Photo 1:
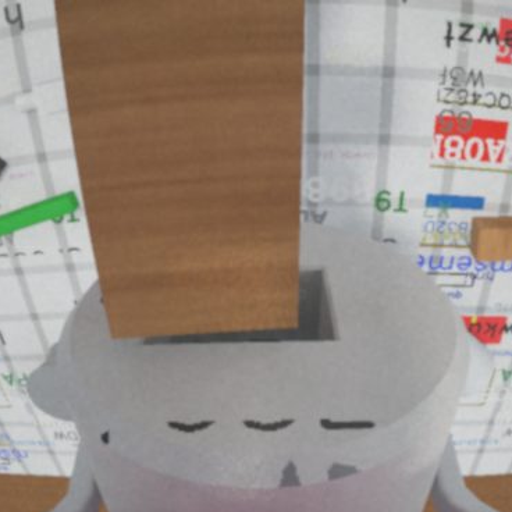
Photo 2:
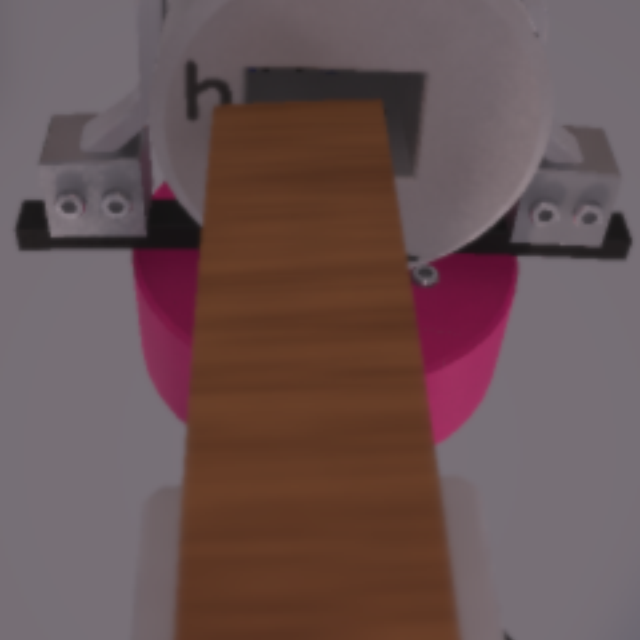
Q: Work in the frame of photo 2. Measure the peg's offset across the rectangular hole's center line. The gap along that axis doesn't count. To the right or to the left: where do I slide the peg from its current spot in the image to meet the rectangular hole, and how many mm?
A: To the right, 4.5 mm

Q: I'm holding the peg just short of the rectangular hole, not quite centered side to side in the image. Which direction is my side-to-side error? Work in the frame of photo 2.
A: Leftward.

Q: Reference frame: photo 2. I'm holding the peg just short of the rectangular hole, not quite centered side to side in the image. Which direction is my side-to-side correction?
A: Rightward.

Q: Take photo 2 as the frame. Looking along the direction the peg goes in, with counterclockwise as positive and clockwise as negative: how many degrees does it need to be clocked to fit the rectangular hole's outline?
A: -4°

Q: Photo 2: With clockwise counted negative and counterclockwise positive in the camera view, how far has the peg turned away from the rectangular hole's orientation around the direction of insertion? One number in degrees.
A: +4°

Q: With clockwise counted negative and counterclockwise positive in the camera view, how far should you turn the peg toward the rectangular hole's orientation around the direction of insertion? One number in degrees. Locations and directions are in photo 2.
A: -4°

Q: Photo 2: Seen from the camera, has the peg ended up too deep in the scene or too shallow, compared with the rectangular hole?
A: Too deep
